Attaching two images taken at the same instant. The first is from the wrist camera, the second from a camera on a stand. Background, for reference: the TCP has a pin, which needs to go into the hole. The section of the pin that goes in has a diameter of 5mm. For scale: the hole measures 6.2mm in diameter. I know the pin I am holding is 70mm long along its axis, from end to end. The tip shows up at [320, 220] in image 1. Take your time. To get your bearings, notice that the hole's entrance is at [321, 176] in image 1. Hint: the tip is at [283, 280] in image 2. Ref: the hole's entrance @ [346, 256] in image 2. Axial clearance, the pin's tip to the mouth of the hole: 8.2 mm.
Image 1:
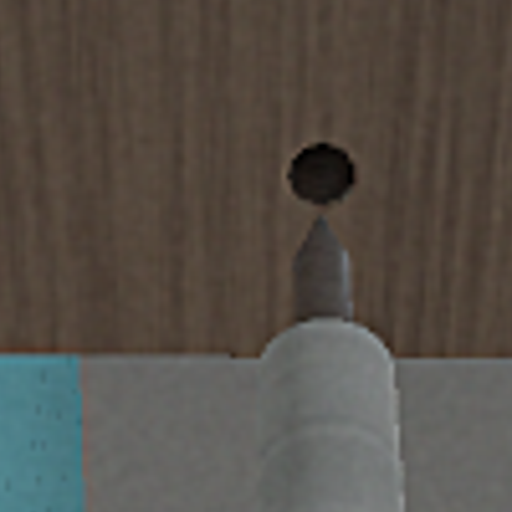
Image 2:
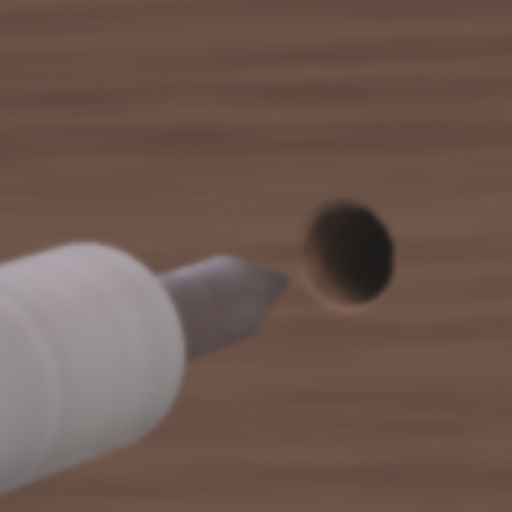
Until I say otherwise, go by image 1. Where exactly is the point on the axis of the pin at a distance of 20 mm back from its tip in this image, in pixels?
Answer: [324, 345]

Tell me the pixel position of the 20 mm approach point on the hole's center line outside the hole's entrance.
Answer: [329, 287]

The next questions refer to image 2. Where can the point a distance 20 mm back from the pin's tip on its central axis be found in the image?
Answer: [129, 333]

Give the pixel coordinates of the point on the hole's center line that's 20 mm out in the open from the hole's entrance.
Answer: [186, 301]

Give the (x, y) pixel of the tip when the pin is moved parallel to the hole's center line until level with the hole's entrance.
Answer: [346, 262]

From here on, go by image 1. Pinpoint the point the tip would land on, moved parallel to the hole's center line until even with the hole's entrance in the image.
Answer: [316, 176]

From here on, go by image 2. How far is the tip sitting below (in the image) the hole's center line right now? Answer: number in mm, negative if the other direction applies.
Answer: 0.4

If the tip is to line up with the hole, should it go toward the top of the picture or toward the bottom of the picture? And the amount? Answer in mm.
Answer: up, 0.4 mm

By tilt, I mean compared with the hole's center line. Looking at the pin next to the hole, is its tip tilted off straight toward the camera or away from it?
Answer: Its tip is tilted off away from the camera.

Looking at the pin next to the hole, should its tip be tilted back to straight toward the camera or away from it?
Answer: Its tip should be tilted back toward the camera.

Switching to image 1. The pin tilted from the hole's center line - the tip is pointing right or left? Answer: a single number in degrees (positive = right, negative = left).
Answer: 1

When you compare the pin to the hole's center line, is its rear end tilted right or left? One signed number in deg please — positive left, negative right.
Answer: 1
